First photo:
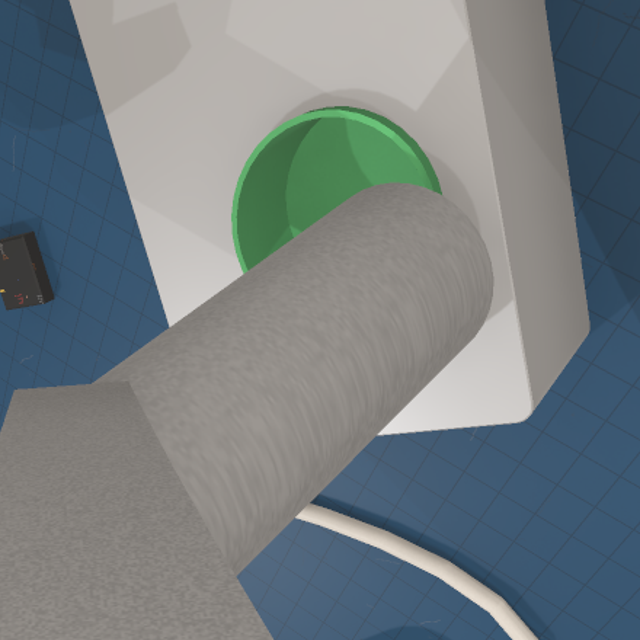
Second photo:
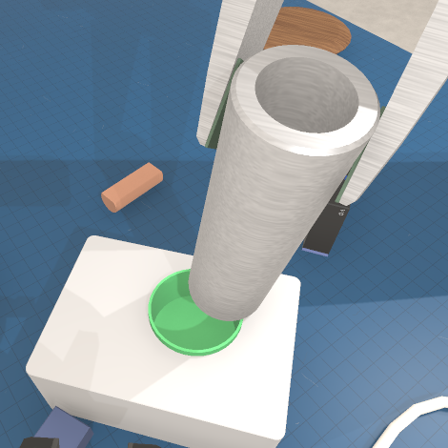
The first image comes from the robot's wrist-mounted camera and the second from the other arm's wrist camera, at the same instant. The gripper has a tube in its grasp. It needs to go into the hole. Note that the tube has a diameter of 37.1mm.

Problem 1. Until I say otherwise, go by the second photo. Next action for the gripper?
Swing the tube's back end 4.8° left and 9.1° farther from the camera, pivoting on its tip. Shift the tube 13 mm left and 13 mm closer to the camera. Then push it straight in.
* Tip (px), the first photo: (401, 277)
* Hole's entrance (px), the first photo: (328, 229)
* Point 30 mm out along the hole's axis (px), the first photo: (261, 271)
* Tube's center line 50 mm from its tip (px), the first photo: (261, 397)
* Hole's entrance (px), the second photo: (195, 307)
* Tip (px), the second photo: (226, 284)
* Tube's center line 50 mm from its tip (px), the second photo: (248, 232)
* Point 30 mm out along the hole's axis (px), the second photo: (198, 272)
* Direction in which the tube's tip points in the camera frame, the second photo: [-0.06, 0.45, 0.89]
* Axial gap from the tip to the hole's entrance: 3 mm
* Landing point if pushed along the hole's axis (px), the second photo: (225, 288)
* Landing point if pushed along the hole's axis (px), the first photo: (408, 272)
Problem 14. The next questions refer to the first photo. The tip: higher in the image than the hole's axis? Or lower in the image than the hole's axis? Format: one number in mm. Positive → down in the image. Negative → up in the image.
5
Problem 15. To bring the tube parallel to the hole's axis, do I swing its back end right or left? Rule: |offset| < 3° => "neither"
Right
